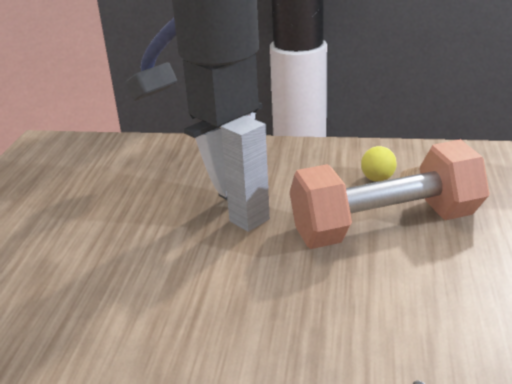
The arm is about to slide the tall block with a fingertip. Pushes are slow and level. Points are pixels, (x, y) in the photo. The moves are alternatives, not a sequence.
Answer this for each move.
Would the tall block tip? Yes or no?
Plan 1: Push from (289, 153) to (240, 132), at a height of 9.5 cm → Yes
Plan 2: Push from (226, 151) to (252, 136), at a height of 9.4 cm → Yes
